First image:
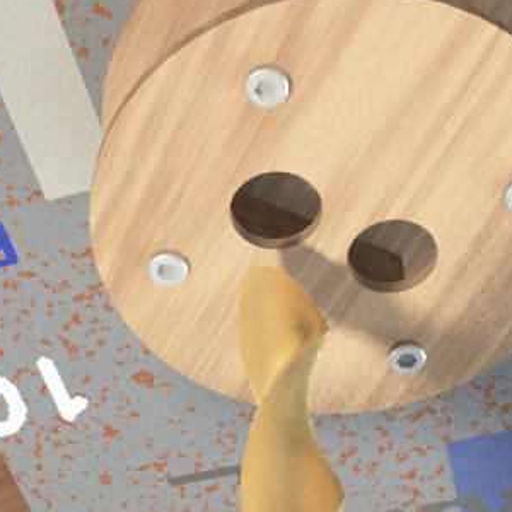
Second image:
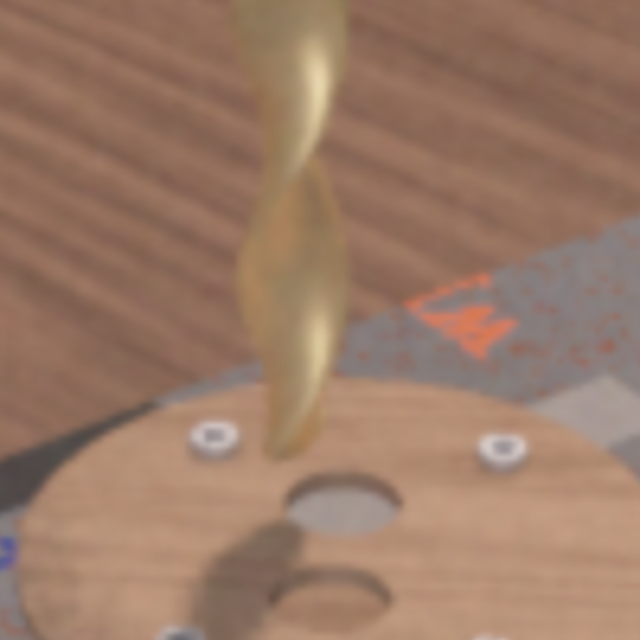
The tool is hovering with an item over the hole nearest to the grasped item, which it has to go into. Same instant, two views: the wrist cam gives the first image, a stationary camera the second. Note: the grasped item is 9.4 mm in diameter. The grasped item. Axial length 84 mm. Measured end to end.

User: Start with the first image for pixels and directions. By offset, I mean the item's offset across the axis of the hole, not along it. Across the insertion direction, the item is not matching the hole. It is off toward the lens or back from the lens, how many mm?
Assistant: Back from the lens, 4.6 mm.
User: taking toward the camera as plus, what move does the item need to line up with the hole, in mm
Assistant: +4.6 mm
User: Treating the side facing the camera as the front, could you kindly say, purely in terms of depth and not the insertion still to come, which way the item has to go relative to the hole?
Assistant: Toward the front
